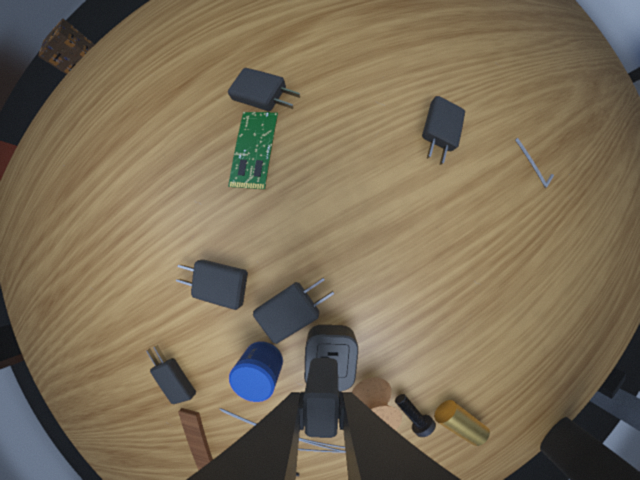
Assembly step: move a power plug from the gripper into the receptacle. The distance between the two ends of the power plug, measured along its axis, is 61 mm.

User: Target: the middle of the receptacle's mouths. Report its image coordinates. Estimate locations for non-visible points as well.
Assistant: (332, 361)
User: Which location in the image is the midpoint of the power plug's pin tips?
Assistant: (324, 365)
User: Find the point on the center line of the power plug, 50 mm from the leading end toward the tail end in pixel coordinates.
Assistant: (321, 406)
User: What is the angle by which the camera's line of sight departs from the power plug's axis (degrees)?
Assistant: 28°
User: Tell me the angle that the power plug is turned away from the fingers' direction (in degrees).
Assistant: 3°
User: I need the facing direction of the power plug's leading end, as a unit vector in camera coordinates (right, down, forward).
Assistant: [0.05, 0.01, 1.00]
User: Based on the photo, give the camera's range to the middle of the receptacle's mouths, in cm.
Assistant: 19.3 cm
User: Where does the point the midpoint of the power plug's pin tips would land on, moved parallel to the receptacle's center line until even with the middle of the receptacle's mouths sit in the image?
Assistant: (324, 360)
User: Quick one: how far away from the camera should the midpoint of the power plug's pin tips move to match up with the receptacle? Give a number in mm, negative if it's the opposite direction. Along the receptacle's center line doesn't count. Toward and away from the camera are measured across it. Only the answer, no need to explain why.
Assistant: 1.2
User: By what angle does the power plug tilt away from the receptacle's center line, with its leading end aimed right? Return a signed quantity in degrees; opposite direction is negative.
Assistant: 2
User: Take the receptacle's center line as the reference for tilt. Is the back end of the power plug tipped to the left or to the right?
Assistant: left
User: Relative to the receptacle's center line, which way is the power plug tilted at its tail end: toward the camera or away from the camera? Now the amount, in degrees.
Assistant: 0°
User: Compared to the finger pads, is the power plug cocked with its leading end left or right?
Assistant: right
